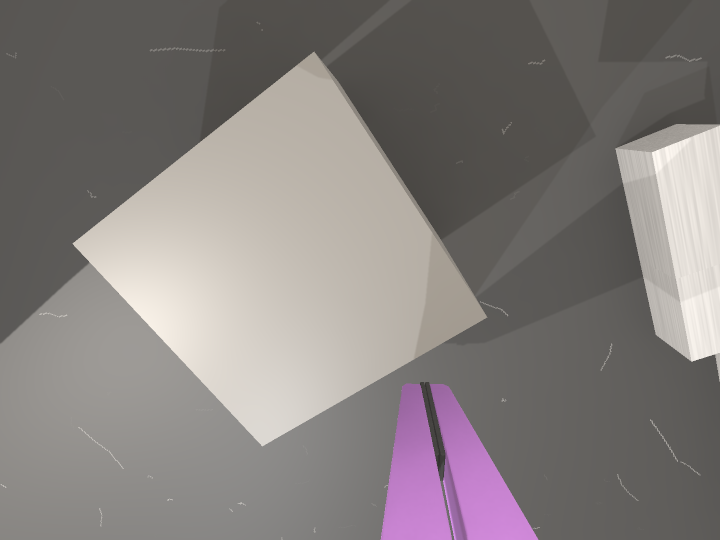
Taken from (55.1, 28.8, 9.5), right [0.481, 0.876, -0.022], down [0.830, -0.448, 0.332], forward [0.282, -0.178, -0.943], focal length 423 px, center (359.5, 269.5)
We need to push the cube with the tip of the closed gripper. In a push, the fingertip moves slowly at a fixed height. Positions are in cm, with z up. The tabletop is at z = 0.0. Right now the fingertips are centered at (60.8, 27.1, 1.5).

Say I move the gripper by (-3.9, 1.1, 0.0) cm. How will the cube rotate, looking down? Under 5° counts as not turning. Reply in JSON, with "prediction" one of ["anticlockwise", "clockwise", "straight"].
{"prediction": "anticlockwise"}

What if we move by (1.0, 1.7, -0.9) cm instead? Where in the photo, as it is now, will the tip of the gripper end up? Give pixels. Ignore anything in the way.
(500, 373)
